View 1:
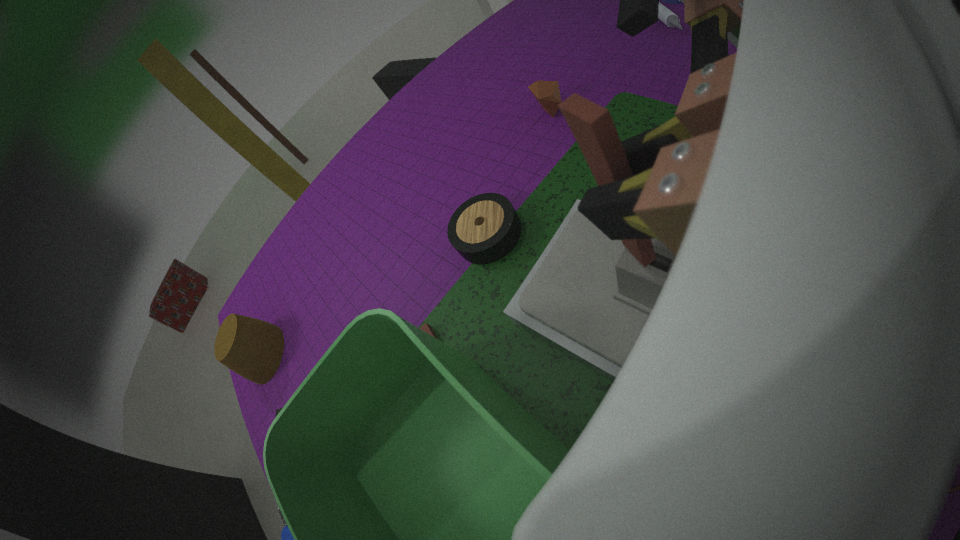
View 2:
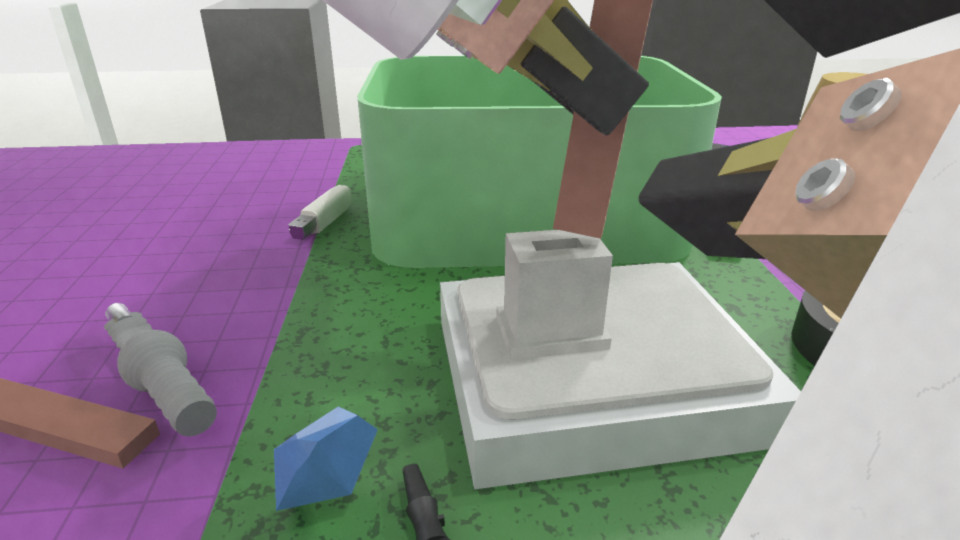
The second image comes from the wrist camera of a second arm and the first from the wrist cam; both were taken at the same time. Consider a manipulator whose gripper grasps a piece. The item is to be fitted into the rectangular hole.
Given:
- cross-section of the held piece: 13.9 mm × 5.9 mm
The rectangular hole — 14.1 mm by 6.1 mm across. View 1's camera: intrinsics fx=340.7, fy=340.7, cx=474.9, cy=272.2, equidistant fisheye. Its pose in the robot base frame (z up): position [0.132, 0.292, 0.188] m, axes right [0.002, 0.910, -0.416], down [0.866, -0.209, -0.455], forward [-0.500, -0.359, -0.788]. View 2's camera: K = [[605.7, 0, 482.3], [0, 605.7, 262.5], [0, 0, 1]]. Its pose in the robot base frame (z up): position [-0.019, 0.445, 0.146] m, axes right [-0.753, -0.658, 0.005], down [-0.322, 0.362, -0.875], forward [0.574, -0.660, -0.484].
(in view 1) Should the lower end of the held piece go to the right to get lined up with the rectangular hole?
Yes
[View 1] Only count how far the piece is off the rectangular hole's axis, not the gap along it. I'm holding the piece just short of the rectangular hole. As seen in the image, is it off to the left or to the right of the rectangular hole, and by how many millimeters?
To the left, 6 mm
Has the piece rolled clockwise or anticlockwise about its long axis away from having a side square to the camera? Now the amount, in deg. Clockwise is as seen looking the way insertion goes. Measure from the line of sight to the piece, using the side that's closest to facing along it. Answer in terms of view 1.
Anticlockwise, 23 degrees
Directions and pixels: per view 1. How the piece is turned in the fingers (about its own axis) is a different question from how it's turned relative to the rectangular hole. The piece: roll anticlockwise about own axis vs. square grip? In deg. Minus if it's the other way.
-26
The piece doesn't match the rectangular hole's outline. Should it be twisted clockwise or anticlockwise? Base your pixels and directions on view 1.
anticlockwise
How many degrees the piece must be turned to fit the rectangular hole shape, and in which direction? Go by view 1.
26° counterclockwise
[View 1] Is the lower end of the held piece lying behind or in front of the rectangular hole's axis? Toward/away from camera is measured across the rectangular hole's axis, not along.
Behind
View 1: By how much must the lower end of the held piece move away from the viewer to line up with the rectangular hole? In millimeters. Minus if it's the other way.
-1
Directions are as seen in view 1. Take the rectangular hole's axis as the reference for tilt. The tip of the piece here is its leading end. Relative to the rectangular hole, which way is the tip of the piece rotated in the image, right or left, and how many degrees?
Right, 9 degrees
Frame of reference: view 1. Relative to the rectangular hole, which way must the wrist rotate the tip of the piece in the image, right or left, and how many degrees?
Left, 9 degrees
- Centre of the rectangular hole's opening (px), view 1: [654, 259]
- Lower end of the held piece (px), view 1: [639, 251]
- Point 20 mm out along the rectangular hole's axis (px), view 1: [655, 231]
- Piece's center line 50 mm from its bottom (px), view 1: [606, 162]
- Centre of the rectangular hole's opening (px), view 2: [557, 244]
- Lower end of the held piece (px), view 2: [577, 230]
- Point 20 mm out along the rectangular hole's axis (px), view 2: [562, 179]
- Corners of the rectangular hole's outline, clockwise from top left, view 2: [531, 241], [577, 237], [584, 247], [536, 250]
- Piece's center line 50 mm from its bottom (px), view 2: [613, 49]
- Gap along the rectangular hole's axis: 3 mm
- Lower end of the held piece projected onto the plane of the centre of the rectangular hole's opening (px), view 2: [577, 241]
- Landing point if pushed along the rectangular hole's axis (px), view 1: [639, 255]
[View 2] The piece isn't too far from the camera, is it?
Yes, it is.
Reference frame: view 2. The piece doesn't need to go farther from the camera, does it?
No, it doesn't.
